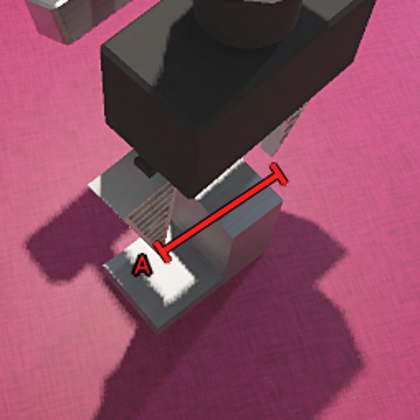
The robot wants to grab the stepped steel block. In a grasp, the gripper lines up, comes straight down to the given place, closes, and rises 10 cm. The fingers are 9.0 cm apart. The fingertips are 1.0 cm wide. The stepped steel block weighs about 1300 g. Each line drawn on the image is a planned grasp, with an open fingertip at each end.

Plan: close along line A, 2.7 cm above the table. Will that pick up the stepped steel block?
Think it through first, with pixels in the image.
Open fingertips: (162, 251) and (278, 174)
Way in: clear.
The fingers overlap it by 4.2 cm from their tips.
Width at the pads: 3.7 cm
Once gripped, the pads press on it head-on.
Weight: about 1300 g
Center of mass: (209, 227), 1.0 cm horizontally from the middle of where it's gripped
The pads can hold that.
Answer: Yes
